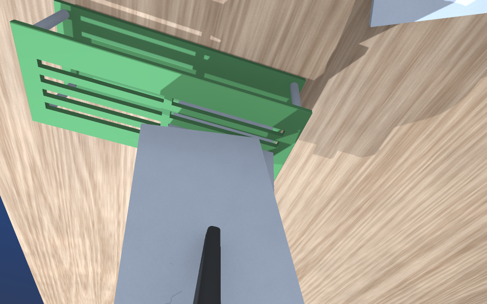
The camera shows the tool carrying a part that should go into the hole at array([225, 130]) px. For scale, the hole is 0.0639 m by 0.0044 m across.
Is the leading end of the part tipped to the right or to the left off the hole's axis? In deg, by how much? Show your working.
Leading end at [202, 133]
50 mm back along its center line: [209, 212]
If it were straight, that would be at [182, 208]
The difference has a component of 27.2 px to the right
At about 2.44 px/mm, that's 27.2 / 2.44 = 11.1 mm
Its tail end leans asin(11.1 / 50) = 13° that way, so its leading end points to the left
Answer: 13° left
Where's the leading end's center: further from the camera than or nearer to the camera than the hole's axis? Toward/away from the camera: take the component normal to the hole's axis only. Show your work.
Leading end at [202, 133], hole at [225, 130]
Gap along the axis ≈ 9.6 mm
Pushed straight in, it lands at [205, 123]
Its miss has a component of 2.4 px nearer to the camera
Scale that way ≈ 1.41 px/mm
Offset = 2.4 / 1.41 = 1.7 mm
Answer: nearer
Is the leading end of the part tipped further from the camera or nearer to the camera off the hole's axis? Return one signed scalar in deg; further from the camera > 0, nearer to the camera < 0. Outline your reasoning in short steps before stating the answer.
If it were straight, the part would be seen about 39° from end-on
It's seen about 41° from end-on
Its tail end leans 41 - 39 = 2° further from the camera, so its leading end points nearer to the camera
Answer: -2
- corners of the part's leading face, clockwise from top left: [141, 123], [258, 137], [256, 142], [140, 128]
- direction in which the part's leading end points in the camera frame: [-0.14, -0.71, 0.69]
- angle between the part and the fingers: 22°
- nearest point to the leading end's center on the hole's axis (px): [223, 140]
